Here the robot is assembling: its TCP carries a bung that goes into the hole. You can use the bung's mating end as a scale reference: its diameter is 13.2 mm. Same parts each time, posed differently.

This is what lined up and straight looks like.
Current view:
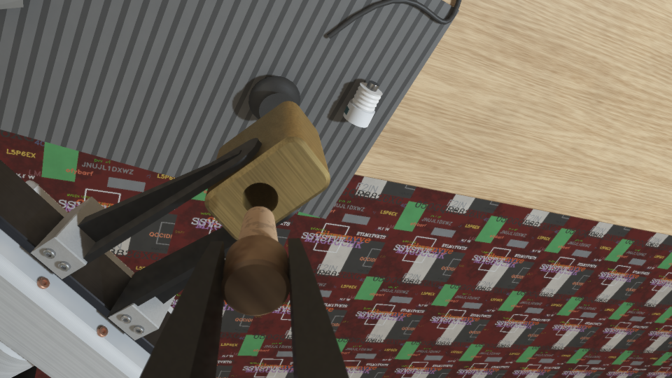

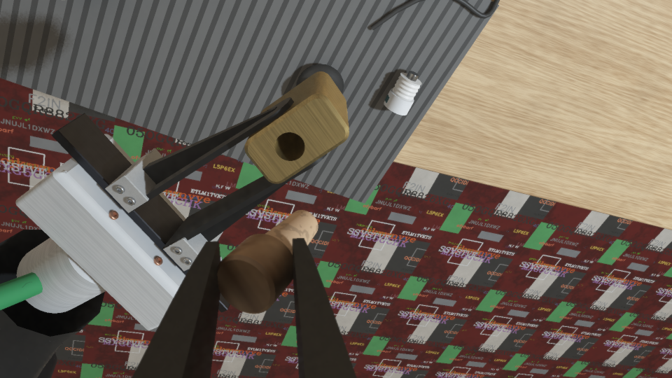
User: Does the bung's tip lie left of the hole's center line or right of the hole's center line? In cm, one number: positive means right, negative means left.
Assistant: 1.07

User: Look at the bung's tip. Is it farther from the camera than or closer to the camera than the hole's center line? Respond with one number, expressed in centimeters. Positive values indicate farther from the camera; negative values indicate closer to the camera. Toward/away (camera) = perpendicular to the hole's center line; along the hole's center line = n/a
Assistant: 0.50

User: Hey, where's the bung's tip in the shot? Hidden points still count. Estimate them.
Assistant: (303, 224)

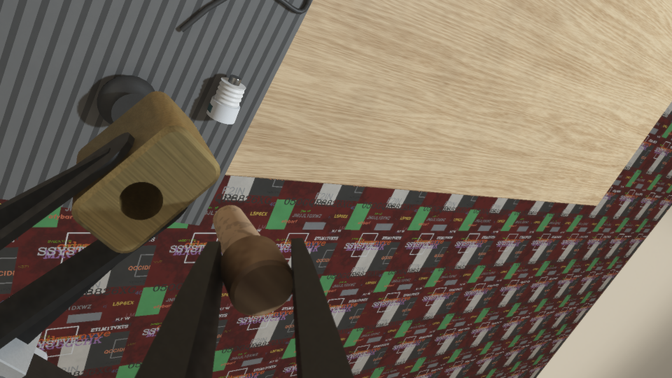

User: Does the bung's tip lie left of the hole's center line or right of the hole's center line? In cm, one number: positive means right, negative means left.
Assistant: 2.42

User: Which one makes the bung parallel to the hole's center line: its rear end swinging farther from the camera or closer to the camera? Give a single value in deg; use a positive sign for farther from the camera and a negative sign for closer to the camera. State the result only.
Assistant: -3.6

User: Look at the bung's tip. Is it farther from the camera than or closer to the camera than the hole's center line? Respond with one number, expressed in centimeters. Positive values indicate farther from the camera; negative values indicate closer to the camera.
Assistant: 1.29

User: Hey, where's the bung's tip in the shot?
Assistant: (228, 218)

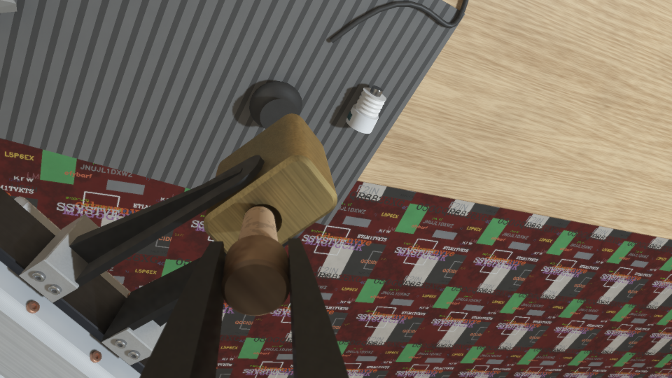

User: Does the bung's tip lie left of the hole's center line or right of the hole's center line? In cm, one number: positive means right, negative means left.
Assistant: -0.12

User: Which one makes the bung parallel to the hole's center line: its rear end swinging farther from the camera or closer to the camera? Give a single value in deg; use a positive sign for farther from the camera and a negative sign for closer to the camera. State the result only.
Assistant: 0.0

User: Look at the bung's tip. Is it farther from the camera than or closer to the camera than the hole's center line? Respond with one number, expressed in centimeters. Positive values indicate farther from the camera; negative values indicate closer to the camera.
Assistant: -0.19

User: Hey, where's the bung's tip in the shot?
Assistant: (259, 220)

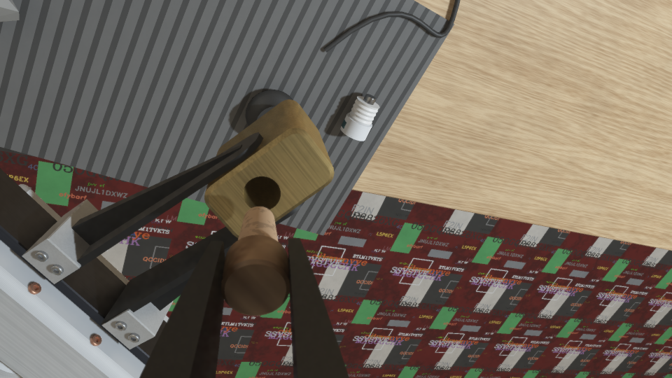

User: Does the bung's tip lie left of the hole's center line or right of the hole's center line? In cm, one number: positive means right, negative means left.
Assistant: -0.08

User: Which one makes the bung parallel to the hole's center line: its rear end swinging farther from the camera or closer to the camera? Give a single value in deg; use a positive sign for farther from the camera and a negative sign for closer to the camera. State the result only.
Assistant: -3.0

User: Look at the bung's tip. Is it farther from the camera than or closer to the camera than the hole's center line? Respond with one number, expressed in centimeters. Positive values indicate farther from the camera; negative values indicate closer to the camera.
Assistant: 0.51

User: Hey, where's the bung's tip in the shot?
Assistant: (259, 220)

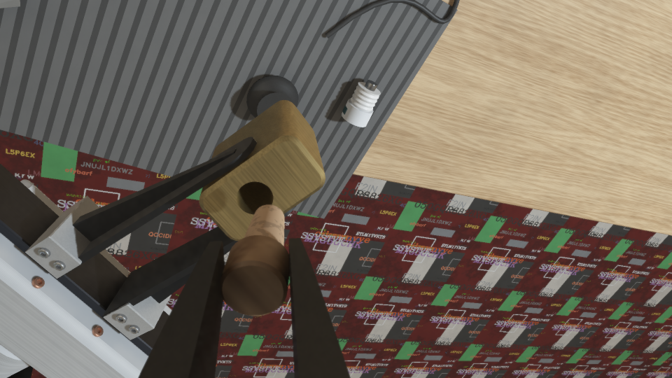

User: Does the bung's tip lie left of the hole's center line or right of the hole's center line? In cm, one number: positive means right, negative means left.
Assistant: 0.54

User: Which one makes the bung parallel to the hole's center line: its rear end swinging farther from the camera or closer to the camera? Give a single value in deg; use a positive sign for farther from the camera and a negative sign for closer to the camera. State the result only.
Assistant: -1.8

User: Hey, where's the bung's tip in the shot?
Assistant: (269, 218)

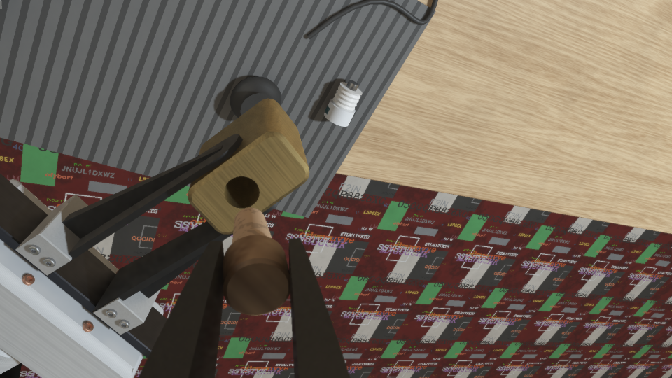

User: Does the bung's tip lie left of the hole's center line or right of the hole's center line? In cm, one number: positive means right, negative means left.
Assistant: 0.31

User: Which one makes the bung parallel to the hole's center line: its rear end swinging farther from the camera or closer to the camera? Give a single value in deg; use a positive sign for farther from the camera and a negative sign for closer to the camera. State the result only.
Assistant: 0.7

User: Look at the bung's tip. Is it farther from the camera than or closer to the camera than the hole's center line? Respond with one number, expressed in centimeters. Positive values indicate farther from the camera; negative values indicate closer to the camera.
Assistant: -0.04

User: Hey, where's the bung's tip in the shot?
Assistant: (249, 221)

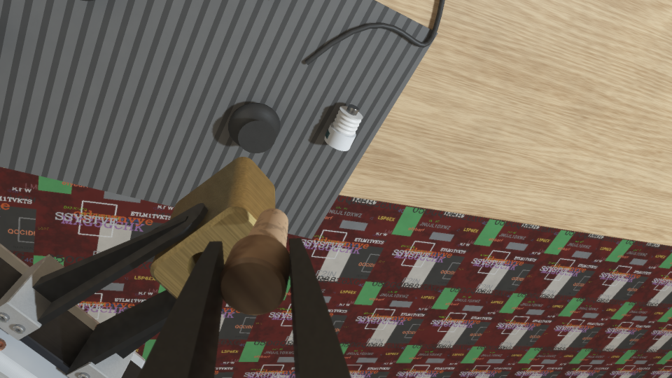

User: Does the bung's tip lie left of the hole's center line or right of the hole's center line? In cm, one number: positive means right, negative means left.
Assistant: 2.19

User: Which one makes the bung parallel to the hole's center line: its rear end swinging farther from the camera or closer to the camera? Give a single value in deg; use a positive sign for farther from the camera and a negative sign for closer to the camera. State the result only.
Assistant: 0.4

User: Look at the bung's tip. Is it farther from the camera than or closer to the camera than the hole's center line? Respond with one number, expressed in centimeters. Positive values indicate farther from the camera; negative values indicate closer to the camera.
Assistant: -2.69

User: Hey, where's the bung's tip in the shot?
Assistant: (273, 222)
